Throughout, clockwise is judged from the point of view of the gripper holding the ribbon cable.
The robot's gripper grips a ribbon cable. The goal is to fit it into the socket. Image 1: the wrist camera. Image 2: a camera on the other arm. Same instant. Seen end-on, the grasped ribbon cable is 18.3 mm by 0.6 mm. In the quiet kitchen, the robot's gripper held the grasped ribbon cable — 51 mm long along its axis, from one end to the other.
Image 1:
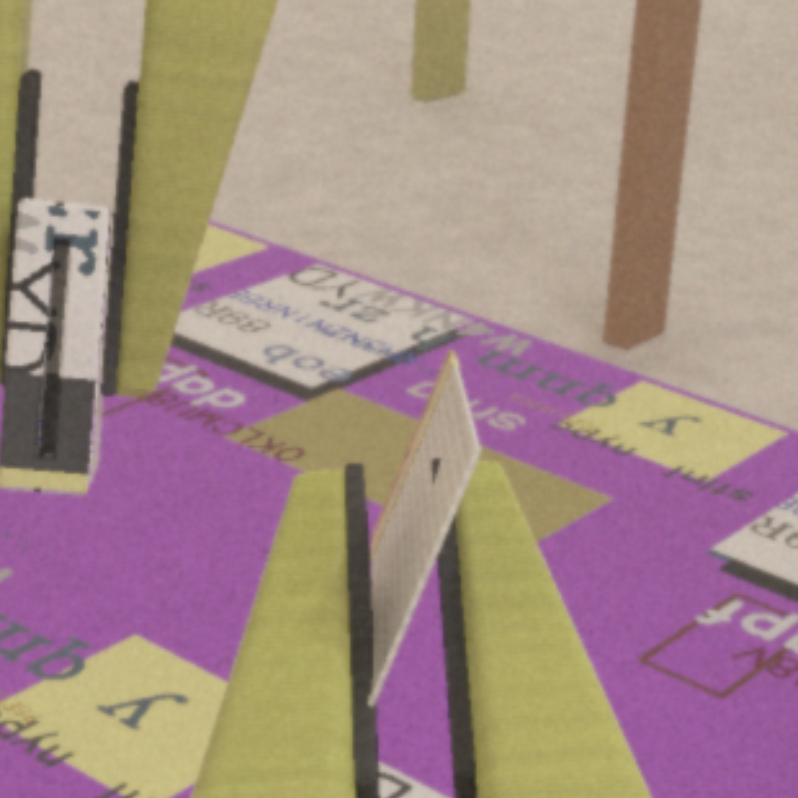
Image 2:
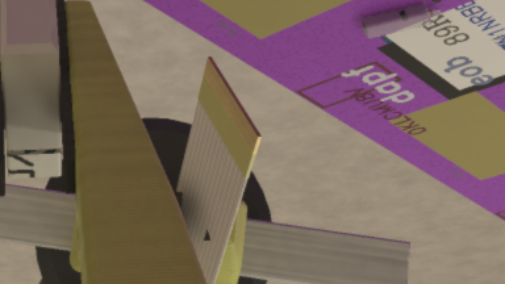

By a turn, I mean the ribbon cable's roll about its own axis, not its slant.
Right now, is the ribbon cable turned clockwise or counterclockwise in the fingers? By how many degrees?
25.8° clockwise
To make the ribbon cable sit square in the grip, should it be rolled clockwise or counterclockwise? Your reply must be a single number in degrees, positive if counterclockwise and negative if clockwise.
25.8
